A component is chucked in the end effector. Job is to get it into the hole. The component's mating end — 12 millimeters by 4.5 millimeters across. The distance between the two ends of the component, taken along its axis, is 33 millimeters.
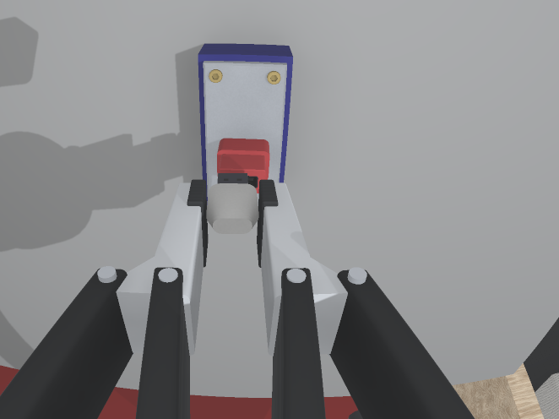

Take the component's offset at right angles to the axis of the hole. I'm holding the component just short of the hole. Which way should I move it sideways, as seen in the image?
Right.

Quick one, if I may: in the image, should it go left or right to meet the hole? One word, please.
right

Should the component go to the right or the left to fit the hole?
It should go to the right.

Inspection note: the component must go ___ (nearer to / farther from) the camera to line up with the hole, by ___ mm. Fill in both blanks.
Farther from, 3.0 mm

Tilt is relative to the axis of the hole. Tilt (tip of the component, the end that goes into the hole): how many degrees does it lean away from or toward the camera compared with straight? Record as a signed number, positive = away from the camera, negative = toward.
2°

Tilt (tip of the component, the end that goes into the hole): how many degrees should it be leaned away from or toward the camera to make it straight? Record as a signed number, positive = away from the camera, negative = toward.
-2°

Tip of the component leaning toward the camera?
No

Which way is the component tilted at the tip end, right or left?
Left

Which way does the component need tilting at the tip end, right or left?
Right

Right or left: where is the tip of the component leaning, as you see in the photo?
left
